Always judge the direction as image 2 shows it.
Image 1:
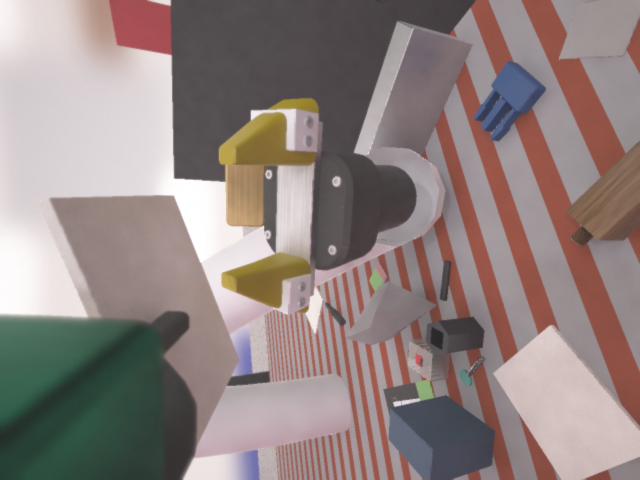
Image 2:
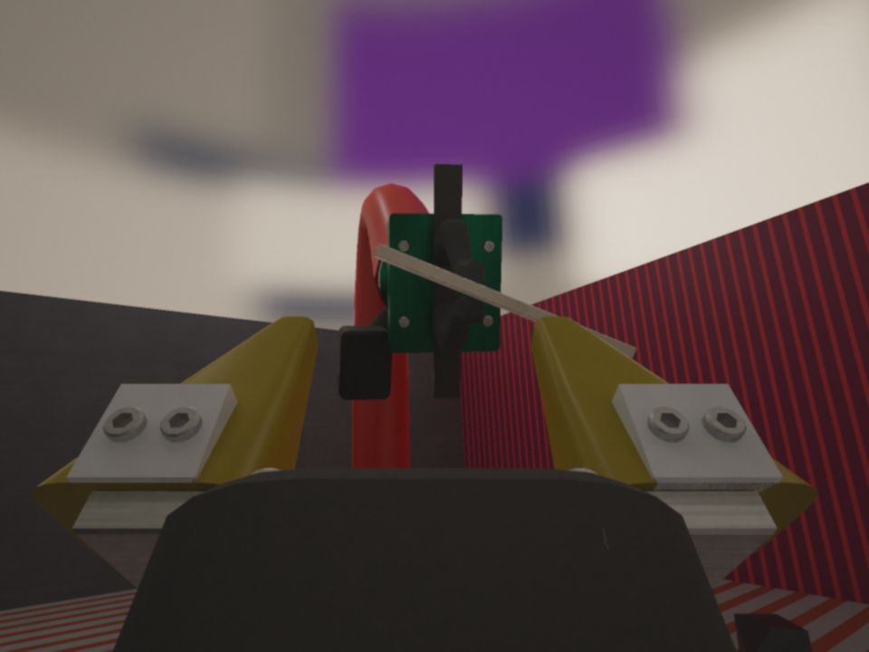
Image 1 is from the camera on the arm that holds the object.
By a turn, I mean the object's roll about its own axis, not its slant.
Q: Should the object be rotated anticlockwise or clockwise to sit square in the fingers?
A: anticlockwise
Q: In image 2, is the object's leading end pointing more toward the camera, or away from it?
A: toward
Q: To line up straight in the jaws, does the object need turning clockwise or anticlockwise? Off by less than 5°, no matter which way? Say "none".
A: anticlockwise
